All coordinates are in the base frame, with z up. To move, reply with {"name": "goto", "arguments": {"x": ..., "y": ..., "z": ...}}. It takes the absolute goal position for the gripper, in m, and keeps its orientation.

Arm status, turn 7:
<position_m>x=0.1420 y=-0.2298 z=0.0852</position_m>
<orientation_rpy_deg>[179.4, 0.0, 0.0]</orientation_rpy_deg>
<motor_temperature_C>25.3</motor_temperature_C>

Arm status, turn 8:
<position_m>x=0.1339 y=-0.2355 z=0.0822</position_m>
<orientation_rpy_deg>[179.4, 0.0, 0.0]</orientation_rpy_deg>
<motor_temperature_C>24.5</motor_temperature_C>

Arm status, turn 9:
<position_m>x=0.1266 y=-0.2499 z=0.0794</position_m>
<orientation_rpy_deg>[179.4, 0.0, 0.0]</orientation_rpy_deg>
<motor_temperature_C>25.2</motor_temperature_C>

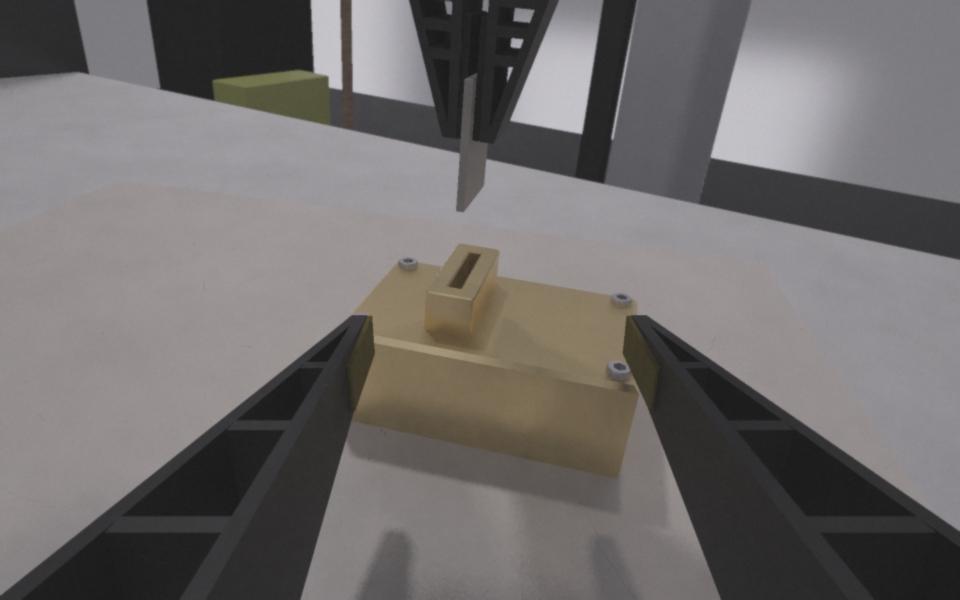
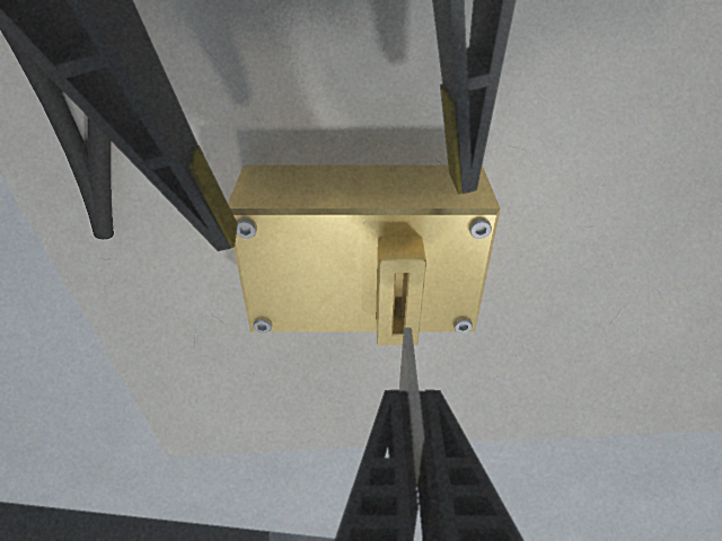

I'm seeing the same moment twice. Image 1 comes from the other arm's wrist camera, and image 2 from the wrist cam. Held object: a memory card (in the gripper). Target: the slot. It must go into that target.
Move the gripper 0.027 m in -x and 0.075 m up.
{"name": "goto", "arguments": {"x": 0.0996, "y": -0.2499, "z": 0.1544}}
